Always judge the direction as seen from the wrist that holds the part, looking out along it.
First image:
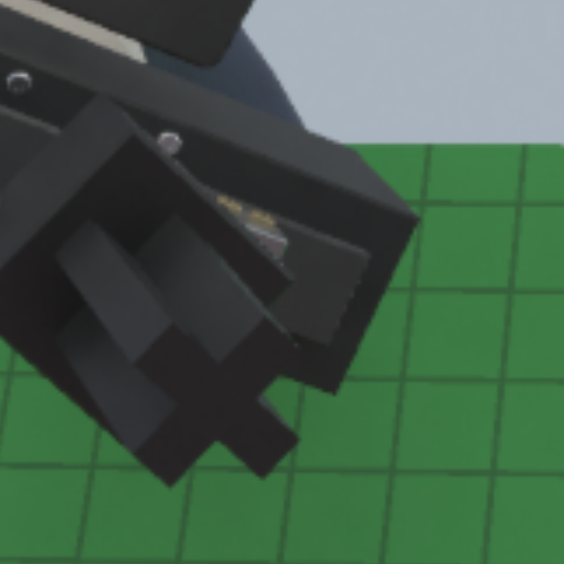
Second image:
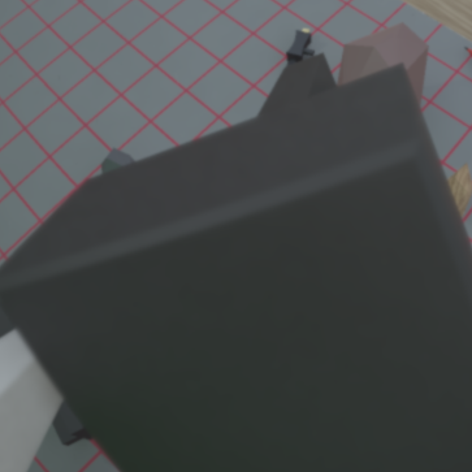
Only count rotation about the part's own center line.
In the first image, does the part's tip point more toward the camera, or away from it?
Toward
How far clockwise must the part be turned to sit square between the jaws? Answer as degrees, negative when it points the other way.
21
